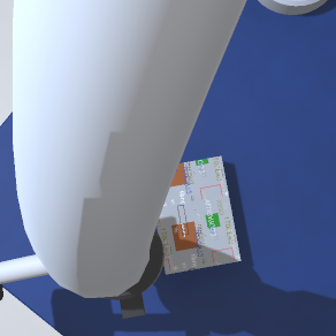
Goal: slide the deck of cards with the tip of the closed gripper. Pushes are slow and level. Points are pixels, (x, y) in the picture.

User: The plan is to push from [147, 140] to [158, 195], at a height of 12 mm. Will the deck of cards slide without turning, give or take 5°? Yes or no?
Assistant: No
